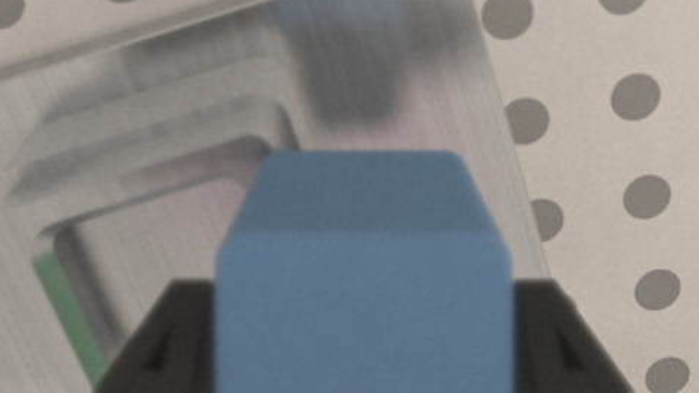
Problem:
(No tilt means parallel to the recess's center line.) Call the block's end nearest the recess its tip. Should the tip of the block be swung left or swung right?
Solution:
It should be swung left.
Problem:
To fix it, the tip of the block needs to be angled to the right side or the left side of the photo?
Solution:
It needs to be angled to the left side.
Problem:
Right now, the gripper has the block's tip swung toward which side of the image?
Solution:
Right
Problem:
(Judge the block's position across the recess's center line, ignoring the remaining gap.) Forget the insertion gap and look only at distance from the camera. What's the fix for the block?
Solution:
Move it away from the camera.
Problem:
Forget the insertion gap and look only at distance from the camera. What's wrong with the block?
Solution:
Too close to the camera.
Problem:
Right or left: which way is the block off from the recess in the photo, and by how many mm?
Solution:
Right, 21.6 mm
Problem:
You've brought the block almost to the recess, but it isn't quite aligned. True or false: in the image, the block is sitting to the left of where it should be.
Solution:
False
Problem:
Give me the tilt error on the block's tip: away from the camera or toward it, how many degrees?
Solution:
Away from the camera, 13.7°
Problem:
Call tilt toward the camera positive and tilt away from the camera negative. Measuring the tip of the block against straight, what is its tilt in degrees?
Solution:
-13.7°
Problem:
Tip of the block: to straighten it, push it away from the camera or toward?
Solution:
Toward
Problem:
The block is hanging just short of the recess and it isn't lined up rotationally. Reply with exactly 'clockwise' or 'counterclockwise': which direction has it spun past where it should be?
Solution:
clockwise
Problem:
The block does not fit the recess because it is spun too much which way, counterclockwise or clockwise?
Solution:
clockwise
